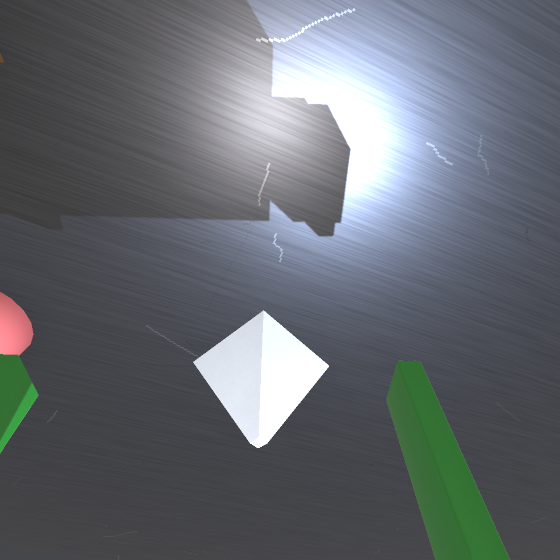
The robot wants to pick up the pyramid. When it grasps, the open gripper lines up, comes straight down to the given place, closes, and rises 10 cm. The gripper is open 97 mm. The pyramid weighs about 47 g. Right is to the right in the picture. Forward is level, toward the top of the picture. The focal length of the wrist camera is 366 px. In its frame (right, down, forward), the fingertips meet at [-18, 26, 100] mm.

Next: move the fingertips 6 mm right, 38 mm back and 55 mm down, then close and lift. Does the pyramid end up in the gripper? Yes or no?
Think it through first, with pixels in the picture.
Open fingertips: [144, 338] and [357, 342]
Their height above the table: 22 mm
Way in: clear.
Between the pads: nothing. They close 8 mm to the side of it.
Answer: No
